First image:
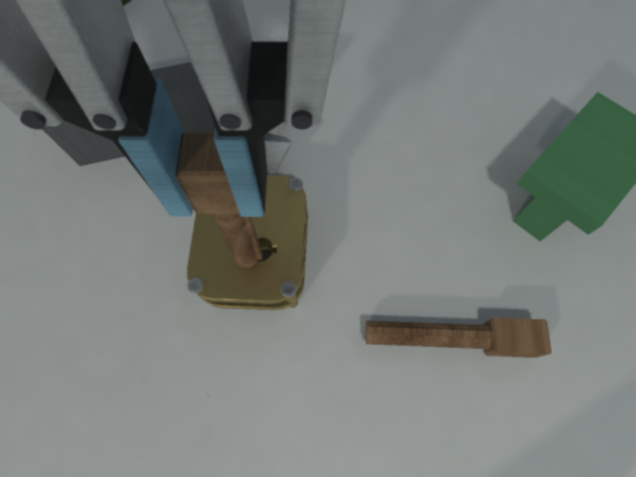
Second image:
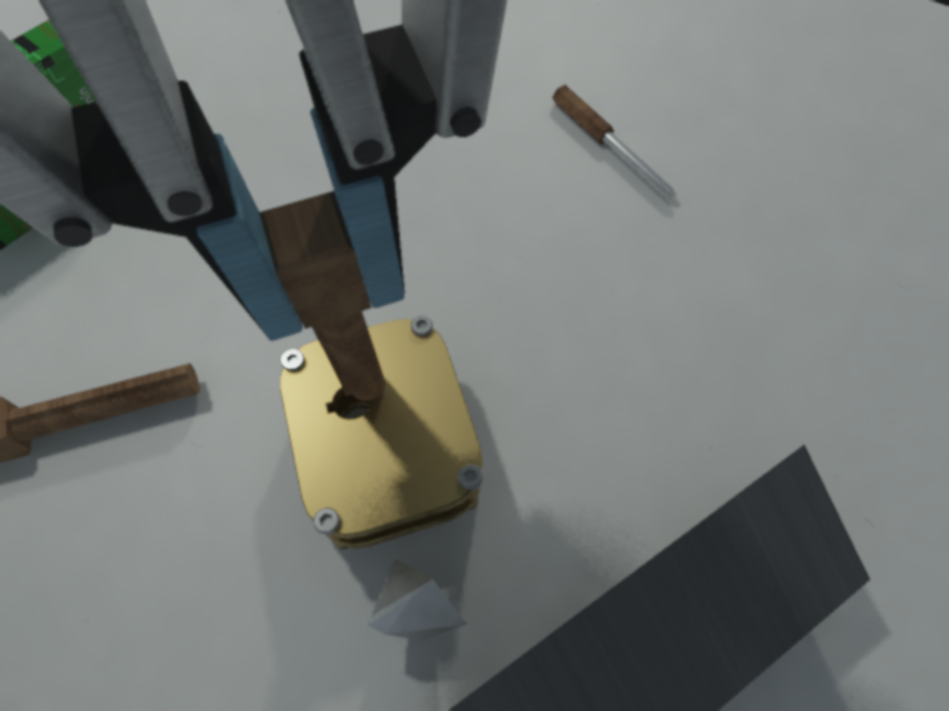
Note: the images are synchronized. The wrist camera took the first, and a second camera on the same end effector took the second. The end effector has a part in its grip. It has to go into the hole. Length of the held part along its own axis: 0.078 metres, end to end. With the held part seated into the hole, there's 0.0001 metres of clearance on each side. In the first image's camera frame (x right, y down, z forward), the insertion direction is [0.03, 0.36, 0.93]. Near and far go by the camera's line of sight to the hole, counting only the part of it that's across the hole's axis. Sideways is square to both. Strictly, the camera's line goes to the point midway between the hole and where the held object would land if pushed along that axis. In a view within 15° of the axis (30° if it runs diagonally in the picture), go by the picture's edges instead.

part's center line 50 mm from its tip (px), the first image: (224, 201)
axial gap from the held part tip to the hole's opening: 0.4 mm
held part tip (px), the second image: (367, 384)
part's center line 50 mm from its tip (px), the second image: (334, 301)
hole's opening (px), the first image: (260, 249)

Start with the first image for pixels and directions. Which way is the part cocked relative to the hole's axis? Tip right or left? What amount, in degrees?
left, 3°

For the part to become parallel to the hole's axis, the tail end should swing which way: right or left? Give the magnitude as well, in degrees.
left, 3°
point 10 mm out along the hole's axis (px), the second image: (345, 387)
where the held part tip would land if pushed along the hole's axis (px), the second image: (367, 384)
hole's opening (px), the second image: (351, 401)
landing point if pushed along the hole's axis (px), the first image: (246, 256)

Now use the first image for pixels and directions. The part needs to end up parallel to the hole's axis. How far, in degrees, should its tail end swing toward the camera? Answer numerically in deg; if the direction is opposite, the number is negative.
2

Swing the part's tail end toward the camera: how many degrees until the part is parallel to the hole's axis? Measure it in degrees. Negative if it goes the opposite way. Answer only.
2
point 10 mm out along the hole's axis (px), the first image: (256, 241)
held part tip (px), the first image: (246, 256)
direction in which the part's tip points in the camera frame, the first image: [0.00, 0.41, 0.91]

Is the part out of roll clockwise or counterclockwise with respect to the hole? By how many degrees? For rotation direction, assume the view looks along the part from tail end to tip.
counterclockwise, 3°
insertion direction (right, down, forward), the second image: [-0.01, 0.46, 0.89]
